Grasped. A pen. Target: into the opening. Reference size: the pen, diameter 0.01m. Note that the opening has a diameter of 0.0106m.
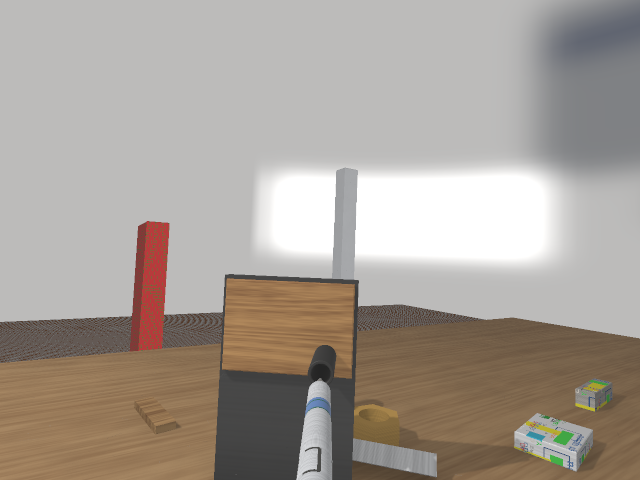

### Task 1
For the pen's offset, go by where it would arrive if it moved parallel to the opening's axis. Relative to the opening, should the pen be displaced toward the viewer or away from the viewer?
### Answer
Away from the viewer
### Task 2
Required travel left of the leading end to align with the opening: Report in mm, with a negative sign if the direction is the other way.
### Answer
0.3
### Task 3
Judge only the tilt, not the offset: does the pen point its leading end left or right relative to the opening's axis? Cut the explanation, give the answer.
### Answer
left
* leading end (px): (320, 378)
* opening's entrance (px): (320, 374)
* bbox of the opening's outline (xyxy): [310, 364, 330, 384]
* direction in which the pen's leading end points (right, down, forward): [0.02, 0.05, 1.00]
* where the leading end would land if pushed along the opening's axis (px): (321, 372)
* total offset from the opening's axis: 0.9 mm
